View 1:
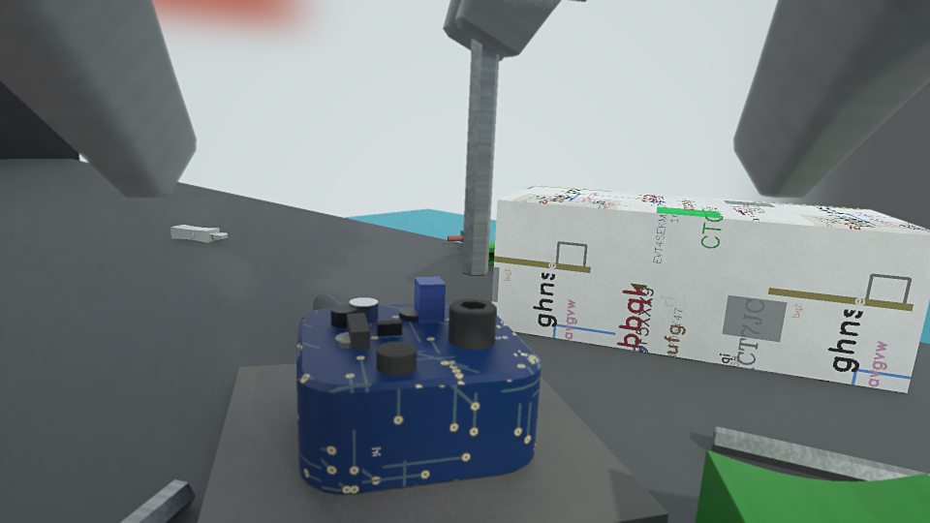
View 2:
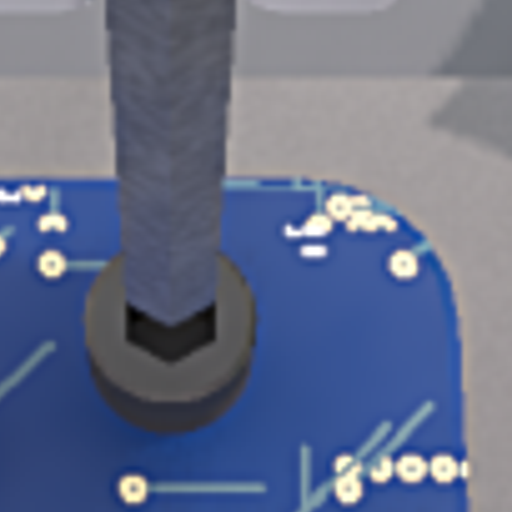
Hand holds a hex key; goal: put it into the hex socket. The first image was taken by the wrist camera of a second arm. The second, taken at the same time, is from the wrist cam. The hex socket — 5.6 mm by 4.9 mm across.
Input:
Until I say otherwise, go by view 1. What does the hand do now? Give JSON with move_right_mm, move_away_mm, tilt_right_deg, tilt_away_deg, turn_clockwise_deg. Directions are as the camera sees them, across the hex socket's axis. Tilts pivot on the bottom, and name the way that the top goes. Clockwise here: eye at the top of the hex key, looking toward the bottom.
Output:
{"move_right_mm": 0.0, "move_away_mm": 0.0, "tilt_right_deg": 0, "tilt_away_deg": 0, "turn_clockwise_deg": 0}
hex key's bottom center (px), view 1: (474, 273)
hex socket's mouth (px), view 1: (473, 305)
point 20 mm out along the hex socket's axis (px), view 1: (478, 205)
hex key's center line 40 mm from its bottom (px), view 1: (485, 58)
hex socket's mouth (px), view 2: (170, 316)
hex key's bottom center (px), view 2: (170, 278)
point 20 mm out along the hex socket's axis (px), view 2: (170, 185)
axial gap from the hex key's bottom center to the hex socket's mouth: 7 mm
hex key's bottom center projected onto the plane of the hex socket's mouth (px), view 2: (170, 316)
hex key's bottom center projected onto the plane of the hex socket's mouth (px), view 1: (473, 305)
